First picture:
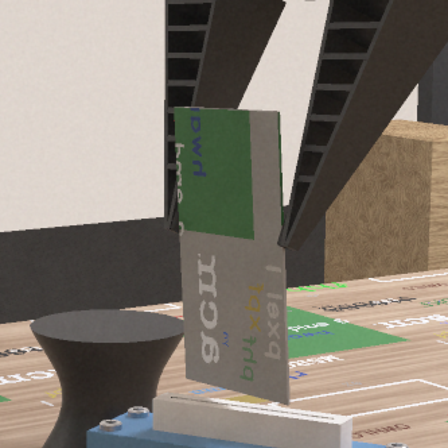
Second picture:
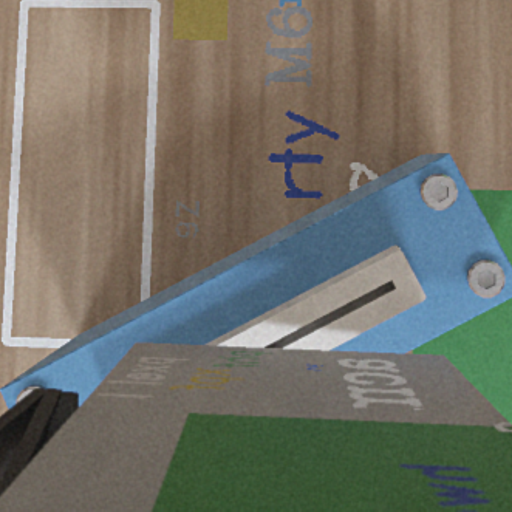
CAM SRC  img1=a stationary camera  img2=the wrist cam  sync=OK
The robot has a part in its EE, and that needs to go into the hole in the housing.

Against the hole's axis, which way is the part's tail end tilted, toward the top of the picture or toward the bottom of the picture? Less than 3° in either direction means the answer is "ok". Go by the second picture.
ok
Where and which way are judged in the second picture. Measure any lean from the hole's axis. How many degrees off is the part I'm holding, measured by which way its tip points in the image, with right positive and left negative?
-3°
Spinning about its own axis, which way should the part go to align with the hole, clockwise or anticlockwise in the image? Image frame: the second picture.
It should go anticlockwise.
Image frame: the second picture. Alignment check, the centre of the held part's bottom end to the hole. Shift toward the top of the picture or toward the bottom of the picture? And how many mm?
Down, 2 mm
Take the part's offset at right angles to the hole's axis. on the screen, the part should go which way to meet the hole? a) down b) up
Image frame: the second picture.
a
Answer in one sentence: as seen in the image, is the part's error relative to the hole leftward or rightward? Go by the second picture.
Its error is rightward.
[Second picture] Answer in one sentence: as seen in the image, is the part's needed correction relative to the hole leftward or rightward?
Its needed correction is leftward.
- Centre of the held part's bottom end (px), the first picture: (236, 391)
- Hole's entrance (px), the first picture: (251, 407)
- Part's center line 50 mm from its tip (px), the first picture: (229, 228)
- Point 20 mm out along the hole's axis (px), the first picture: (252, 343)
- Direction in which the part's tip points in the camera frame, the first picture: [0.04, 0.98, 0.17]
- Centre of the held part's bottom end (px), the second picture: (289, 351)
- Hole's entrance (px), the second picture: (259, 354)
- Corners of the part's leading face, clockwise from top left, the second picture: (144, 342), (435, 354), (435, 359), (143, 347)
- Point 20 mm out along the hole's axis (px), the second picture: (249, 381)
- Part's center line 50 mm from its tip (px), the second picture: (295, 426)
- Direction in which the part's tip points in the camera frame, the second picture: [0.02, 0.15, 0.99]
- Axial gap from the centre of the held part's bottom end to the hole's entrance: 4 mm
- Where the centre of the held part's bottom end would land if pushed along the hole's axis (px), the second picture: (290, 346)
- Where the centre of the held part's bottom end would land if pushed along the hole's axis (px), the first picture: (235, 404)
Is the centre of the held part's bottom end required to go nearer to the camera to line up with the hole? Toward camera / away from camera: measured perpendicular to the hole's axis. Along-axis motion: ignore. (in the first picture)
Yes
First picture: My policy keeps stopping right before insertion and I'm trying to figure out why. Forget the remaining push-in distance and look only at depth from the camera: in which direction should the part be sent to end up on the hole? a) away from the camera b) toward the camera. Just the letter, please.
b
